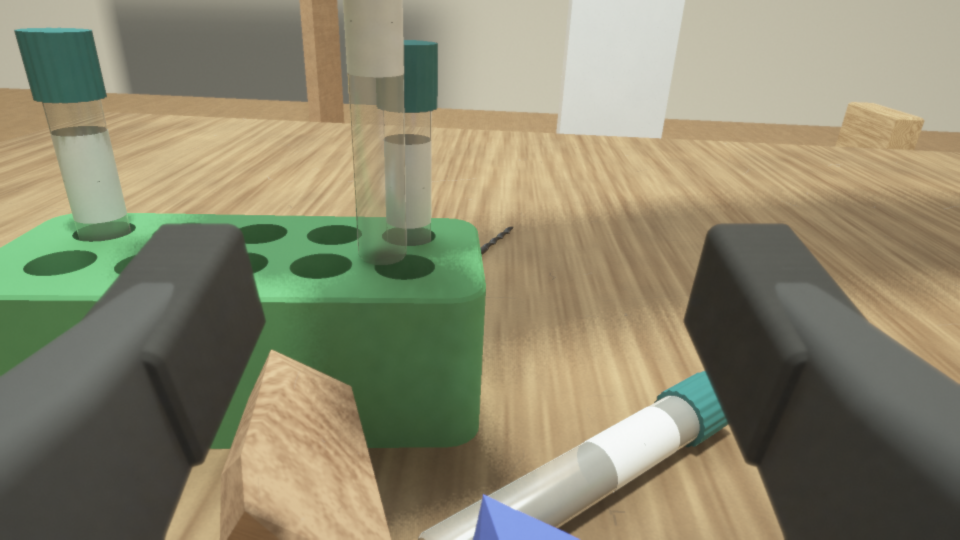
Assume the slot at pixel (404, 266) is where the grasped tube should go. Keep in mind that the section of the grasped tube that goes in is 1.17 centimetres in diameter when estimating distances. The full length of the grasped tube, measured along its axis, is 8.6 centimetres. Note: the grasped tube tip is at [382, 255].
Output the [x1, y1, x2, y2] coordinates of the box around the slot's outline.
[374, 254, 434, 279]

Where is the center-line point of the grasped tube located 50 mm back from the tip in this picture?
[374, 35]

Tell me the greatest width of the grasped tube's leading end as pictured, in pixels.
43 px

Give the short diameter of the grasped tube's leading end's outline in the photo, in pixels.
18 px

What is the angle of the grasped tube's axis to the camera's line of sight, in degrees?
65°

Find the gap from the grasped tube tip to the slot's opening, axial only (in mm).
0.3 mm

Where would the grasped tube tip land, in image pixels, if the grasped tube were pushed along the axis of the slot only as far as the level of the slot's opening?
[382, 256]

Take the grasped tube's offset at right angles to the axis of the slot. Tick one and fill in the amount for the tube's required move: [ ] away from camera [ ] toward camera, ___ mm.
Toward camera, 6.0 mm

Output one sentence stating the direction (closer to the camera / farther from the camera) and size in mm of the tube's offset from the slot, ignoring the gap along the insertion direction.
The tube is 6.0 mm farther from the camera.

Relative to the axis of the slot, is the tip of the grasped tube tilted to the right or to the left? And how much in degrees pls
0°

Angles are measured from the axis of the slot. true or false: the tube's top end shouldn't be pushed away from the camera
false

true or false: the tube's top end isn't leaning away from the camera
true

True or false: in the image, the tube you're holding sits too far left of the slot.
True
